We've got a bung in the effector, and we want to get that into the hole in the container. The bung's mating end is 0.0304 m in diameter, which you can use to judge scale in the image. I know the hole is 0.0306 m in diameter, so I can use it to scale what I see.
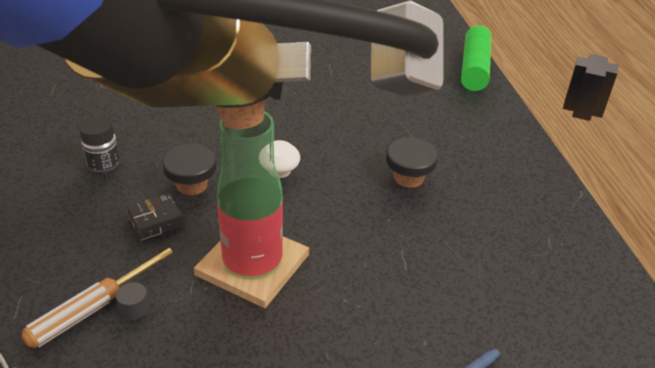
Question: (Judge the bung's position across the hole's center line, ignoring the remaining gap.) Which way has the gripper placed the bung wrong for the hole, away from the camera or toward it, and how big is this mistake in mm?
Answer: Toward the camera, 4.3 mm.

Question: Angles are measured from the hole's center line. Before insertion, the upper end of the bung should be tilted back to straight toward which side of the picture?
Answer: Right

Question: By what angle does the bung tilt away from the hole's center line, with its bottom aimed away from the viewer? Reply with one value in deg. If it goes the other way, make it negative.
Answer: -9.8

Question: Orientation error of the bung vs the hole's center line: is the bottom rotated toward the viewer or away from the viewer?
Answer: Toward

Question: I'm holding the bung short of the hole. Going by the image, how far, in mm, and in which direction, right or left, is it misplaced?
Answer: 2.0 mm, left

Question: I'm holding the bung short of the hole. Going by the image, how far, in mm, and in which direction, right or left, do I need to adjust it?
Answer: 2.0 mm, right

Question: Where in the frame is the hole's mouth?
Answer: (246, 123)

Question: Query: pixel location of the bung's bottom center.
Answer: (243, 119)

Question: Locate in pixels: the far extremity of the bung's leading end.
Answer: (243, 111)

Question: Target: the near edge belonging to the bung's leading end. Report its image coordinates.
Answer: (243, 128)

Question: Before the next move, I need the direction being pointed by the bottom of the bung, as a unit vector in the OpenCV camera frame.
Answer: [0.07, 0.85, 0.52]

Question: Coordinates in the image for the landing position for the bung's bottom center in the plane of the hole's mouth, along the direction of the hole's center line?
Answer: (243, 127)

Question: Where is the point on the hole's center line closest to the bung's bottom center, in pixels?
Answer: (246, 115)
